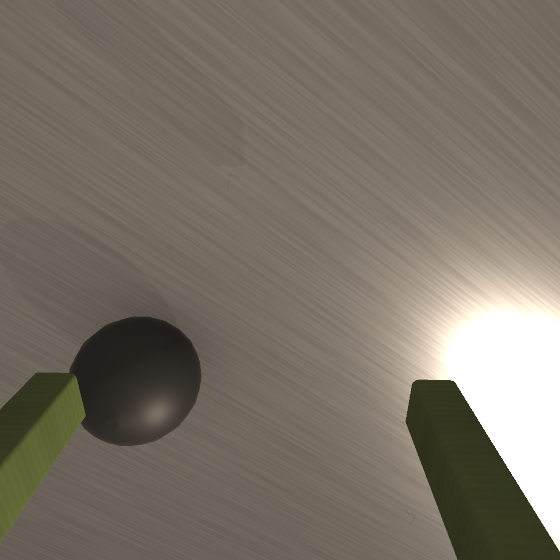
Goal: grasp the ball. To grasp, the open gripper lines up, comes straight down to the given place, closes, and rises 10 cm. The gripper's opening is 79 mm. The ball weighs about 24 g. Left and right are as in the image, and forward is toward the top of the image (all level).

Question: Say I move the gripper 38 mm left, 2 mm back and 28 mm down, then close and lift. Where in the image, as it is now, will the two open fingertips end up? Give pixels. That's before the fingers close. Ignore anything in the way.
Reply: (9, 338) and (260, 343)

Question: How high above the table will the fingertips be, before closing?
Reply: 26 mm

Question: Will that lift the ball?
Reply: No.
